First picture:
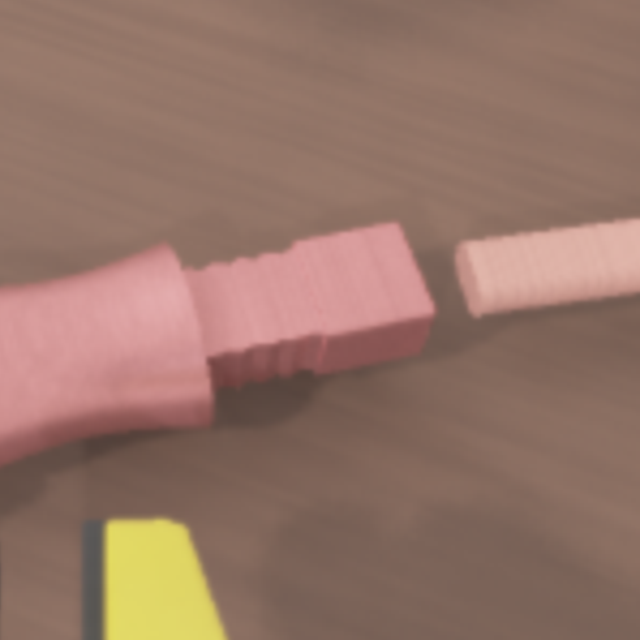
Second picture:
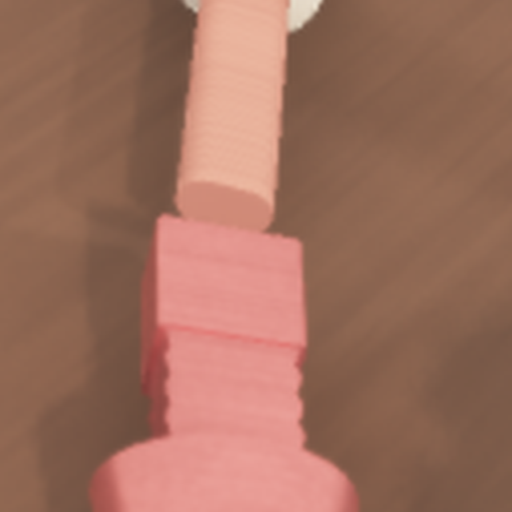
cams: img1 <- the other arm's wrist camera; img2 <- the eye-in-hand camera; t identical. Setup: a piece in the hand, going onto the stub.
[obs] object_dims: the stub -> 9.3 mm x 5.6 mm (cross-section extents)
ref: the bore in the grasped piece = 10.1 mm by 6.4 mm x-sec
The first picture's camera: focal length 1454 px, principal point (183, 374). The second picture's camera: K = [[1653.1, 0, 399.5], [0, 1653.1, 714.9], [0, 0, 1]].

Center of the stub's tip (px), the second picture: (224, 208)
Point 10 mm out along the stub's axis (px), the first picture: (386, 290)
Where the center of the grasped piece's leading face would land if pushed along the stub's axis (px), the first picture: (468, 279)
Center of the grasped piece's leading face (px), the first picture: (410, 287)
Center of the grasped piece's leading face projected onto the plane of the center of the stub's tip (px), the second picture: (225, 208)
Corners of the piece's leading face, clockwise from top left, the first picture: (398, 218), (437, 311), (421, 355), (385, 265)
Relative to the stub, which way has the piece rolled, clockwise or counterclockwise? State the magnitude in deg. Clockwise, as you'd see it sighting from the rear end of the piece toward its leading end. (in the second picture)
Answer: 0 deg
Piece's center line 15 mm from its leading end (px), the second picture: (223, 387)
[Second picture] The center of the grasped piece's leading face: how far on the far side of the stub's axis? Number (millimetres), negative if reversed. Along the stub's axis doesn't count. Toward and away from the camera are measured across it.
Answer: 0.0
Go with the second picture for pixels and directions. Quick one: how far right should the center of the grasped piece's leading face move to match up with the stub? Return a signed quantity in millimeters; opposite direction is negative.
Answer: -0.1
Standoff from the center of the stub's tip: 7.1 mm
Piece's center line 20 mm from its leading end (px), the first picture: (249, 320)
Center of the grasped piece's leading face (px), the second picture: (220, 263)
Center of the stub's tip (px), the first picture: (467, 279)
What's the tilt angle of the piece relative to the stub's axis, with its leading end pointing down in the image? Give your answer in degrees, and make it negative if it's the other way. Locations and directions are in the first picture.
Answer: -4
